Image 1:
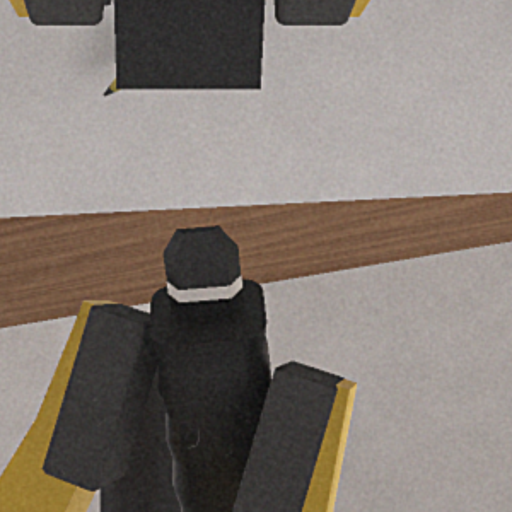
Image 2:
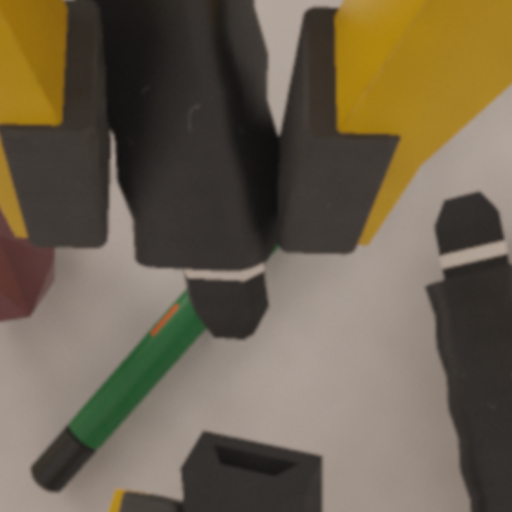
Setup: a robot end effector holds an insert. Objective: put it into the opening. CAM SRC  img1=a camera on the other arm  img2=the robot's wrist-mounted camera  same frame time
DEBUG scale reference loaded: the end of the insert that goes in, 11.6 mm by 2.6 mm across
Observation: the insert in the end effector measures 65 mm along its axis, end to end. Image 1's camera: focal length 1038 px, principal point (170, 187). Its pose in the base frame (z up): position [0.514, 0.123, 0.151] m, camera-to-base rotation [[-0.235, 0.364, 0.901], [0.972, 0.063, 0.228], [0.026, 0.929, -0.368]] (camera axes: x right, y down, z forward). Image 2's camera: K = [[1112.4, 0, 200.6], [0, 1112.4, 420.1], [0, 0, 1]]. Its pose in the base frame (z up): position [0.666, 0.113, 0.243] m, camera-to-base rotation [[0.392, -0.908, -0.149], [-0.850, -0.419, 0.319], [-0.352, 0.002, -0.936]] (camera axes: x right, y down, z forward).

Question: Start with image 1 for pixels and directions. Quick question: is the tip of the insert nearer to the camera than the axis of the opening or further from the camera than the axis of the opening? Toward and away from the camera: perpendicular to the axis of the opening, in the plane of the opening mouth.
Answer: Nearer
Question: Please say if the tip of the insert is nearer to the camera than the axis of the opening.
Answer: Yes
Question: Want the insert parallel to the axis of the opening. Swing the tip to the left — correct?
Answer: No
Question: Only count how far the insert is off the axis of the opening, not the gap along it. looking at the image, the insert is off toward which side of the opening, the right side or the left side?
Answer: the right side
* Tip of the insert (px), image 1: (197, 229)
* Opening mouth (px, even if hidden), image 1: (188, 75)
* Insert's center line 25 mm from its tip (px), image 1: (213, 359)
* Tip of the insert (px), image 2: (230, 336)
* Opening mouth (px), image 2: (251, 461)
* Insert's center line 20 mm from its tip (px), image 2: (206, 204)
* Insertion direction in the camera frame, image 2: [0.06, 0.77, 0.64]
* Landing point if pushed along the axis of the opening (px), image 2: (237, 468)
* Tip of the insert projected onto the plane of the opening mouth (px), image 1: (199, 81)
